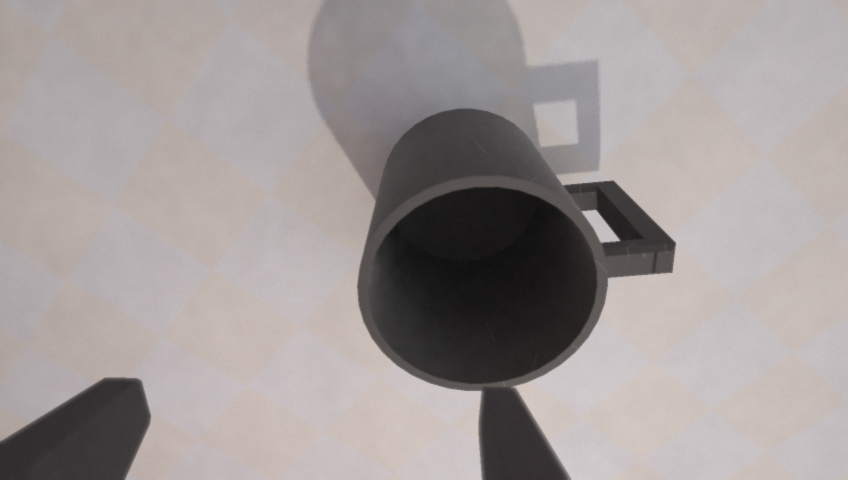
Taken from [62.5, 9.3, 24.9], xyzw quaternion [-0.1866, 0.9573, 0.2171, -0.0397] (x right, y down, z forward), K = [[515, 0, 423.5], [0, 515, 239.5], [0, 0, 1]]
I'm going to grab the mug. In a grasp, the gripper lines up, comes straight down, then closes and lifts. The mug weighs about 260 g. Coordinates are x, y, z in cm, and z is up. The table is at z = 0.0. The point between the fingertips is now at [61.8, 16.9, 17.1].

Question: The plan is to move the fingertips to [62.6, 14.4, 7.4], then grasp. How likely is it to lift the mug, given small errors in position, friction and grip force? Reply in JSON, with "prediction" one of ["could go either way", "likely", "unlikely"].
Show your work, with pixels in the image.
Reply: Open fingertips: [274, 142] and [465, 147]
Their height above the table: 7.4 cm
Way in: a finger hits the mug at [470, 186].
Answer: {"prediction": "unlikely"}

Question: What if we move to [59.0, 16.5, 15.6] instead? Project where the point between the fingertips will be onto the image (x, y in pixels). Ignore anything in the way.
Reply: [450, 382]

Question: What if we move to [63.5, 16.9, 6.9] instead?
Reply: [325, 193]
